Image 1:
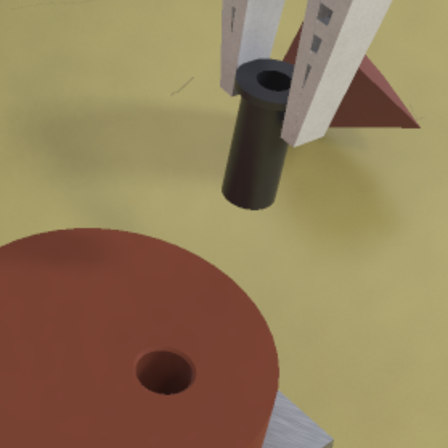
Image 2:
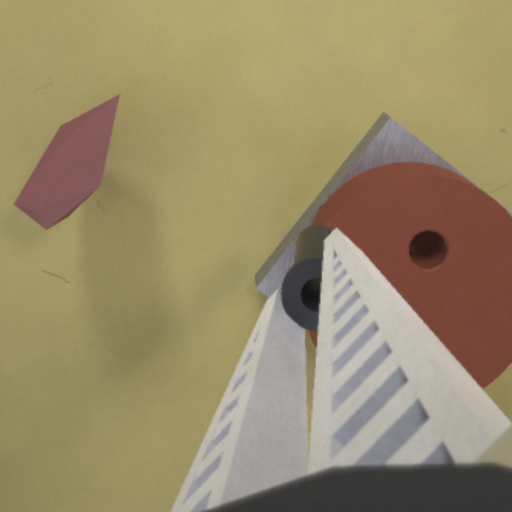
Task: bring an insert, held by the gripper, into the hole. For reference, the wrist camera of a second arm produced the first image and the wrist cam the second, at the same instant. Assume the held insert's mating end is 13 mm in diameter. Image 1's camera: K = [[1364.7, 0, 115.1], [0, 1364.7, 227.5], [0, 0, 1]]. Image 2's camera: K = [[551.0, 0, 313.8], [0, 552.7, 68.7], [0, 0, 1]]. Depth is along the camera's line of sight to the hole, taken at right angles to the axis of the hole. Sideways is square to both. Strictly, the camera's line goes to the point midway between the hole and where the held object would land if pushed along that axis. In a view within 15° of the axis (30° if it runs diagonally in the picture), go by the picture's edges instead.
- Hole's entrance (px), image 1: [164, 370]
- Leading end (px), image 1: [248, 192]
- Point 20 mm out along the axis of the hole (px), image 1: [176, 309]
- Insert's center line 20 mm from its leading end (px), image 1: [264, 124]
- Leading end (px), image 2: [317, 246]
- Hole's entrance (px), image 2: [428, 250]
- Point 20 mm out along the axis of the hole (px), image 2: [445, 274]
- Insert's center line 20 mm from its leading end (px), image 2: [317, 274]
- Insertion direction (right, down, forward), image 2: [-0.05, -0.03, 1.00]
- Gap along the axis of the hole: 23.9 mm
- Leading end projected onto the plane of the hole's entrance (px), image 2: [314, 221]
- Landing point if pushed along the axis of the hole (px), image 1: [232, 264]

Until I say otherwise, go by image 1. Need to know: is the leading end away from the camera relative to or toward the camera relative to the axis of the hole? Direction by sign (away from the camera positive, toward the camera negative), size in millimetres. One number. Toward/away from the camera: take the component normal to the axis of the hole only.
39.2

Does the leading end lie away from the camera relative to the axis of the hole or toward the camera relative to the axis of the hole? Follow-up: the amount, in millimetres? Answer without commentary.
39.2 mm away

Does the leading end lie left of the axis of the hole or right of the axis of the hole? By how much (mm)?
10.4 mm right

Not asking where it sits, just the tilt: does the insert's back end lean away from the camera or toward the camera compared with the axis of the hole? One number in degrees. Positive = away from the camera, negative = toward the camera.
3

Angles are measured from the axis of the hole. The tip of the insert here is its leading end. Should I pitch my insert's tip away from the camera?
Yes.
